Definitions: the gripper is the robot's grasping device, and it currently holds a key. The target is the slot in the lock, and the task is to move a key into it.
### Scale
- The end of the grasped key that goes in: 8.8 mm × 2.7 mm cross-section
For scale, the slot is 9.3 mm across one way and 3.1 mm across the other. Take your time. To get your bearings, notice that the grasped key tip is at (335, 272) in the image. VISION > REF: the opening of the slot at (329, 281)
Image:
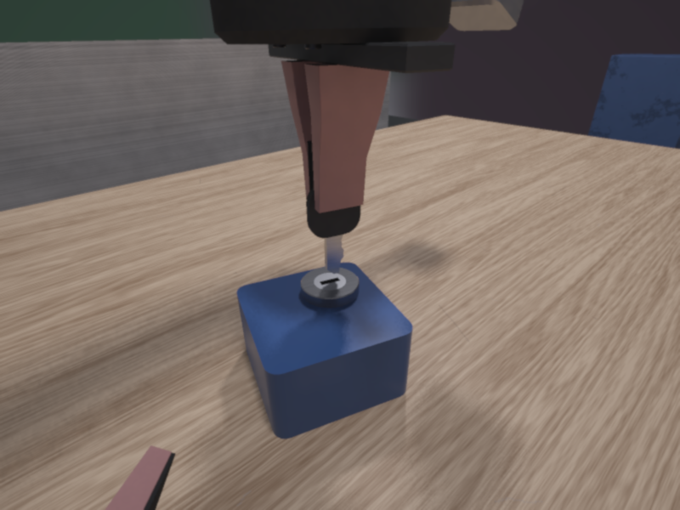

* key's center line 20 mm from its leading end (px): (334, 232)
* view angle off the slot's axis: 57°
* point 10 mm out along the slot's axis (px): (329, 262)
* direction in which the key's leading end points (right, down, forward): [0.02, 0.87, 0.49]
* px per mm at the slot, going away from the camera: 1.2
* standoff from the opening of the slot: 0.44 cm
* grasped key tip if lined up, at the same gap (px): (329, 273)
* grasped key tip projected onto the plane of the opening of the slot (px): (335, 280)
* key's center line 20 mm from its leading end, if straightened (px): (334, 232)
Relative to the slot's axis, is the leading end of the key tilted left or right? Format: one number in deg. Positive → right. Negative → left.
0
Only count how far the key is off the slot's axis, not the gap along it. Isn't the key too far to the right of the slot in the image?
Yes
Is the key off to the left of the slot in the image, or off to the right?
It's off to the right.
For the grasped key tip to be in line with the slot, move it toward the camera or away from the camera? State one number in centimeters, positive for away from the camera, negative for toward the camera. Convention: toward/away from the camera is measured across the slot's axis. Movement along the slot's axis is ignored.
-0.09
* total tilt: 0°
